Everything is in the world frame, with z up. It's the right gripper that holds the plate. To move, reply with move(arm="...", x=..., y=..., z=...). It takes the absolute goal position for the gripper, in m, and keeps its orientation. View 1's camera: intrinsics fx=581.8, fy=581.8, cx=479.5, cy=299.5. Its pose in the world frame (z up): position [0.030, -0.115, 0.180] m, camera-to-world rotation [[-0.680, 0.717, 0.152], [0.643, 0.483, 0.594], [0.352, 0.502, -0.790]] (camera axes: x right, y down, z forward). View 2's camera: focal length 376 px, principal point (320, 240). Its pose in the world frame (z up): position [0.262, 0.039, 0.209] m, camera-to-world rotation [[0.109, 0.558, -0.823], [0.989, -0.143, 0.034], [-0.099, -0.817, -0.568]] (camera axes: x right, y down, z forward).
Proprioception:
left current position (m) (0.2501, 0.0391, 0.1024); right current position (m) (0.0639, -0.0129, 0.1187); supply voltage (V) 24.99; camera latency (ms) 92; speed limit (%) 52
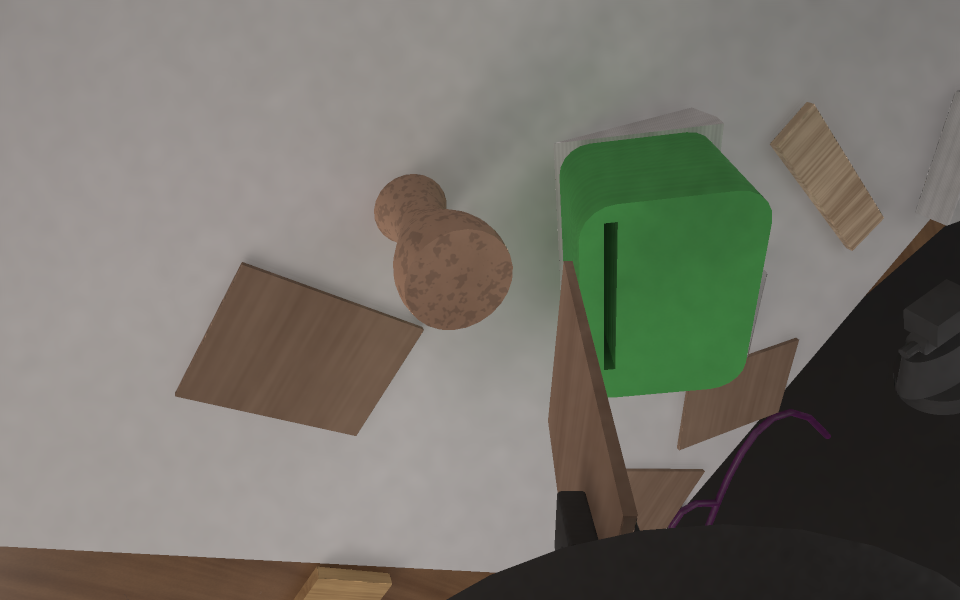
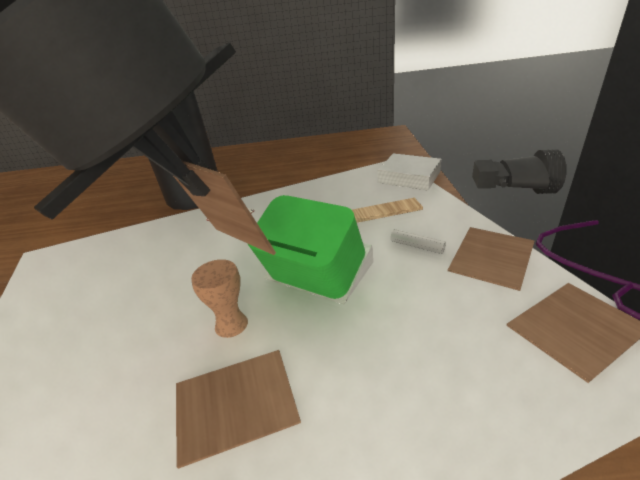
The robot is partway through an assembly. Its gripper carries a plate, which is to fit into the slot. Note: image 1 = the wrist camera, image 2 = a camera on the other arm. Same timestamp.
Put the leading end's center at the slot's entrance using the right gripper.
move(arm="right", x=0.0459, y=0.0107, z=0.0975)
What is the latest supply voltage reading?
24.99 V
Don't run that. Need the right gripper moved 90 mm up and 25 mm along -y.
move(arm="right", x=0.0639, y=-0.0379, z=0.2087)
